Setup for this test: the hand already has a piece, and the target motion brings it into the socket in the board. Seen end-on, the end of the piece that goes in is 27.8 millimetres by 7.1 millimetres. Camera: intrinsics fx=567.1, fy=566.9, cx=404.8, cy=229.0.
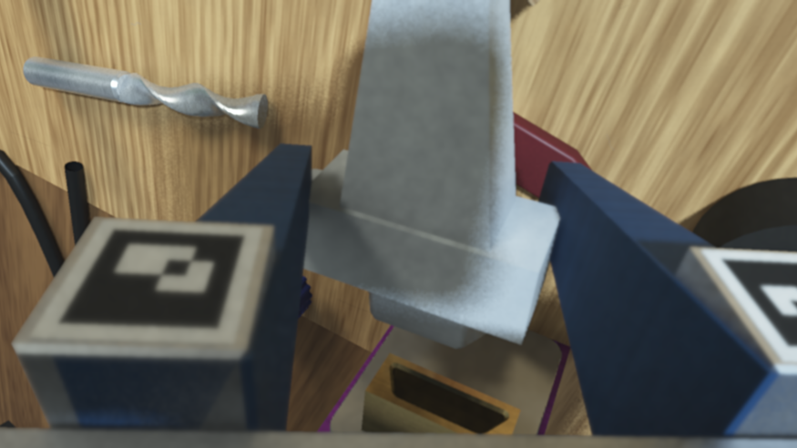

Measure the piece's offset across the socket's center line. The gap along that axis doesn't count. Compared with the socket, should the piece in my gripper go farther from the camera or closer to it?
It should go closer to the camera.
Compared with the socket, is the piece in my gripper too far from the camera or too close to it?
It's too far from the camera.
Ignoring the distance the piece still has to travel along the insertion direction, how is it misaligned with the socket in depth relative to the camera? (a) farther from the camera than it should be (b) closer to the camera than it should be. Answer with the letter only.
a
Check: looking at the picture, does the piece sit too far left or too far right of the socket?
Too far left
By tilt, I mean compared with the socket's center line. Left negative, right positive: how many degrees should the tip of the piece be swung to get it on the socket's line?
-4°
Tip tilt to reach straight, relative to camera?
4° toward the camera.
